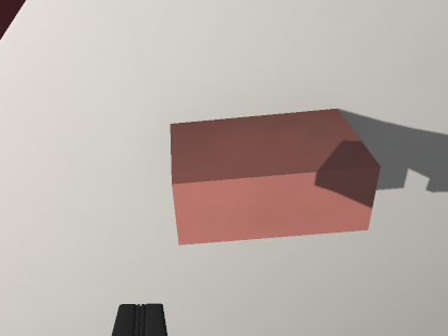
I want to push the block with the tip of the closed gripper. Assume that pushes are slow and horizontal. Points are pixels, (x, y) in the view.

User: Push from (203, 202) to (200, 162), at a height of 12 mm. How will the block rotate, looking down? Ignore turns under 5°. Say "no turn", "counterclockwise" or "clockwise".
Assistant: clockwise
